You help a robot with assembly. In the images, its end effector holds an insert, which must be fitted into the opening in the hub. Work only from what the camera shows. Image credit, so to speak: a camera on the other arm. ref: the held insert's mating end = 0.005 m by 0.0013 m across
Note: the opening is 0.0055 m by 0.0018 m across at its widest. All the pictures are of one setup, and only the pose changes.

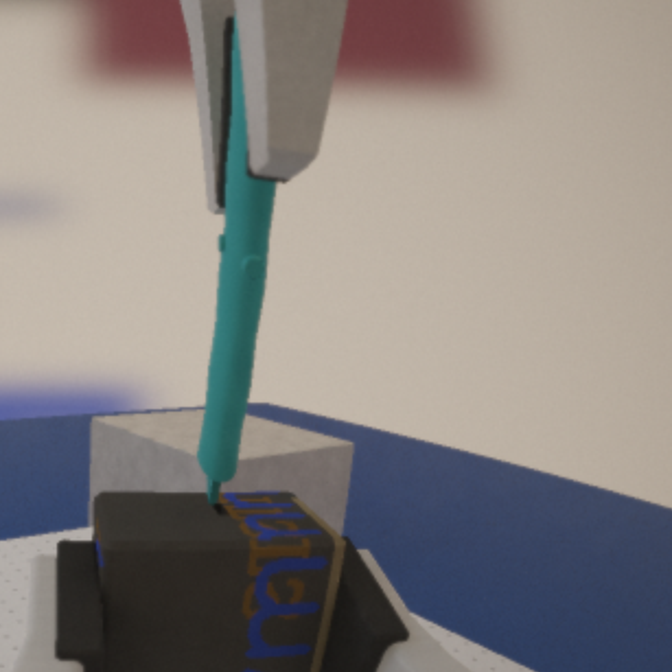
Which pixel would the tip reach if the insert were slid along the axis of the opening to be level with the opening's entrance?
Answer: x=209, y=507

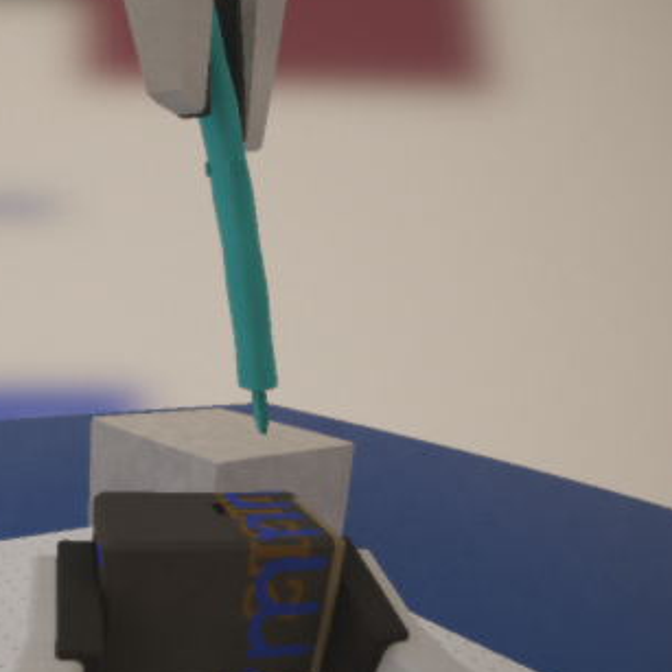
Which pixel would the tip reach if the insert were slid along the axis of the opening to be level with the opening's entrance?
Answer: x=254, y=508

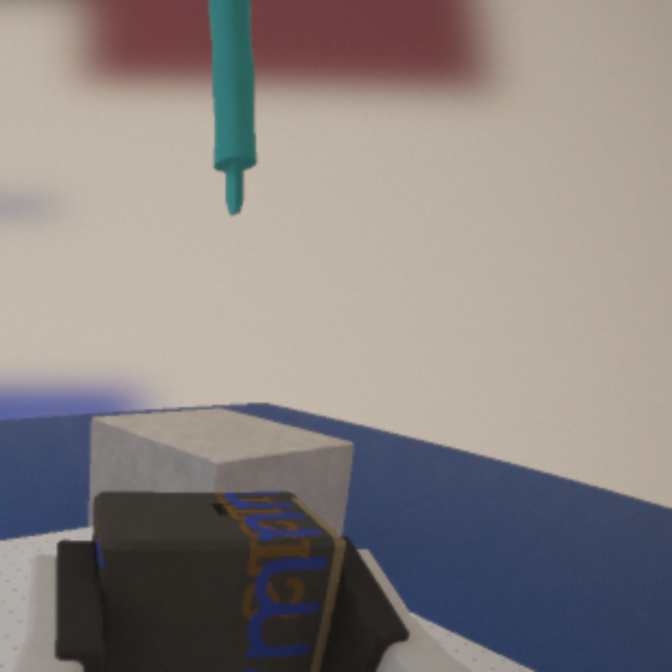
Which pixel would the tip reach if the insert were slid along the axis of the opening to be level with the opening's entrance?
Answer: x=220, y=508
